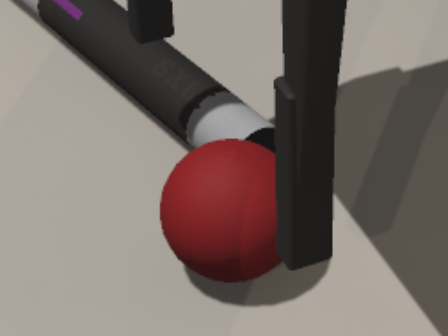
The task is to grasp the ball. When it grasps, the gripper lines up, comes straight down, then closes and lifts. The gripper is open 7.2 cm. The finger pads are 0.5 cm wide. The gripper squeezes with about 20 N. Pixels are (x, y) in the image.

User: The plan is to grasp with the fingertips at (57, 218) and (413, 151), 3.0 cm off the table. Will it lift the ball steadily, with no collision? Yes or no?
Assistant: No
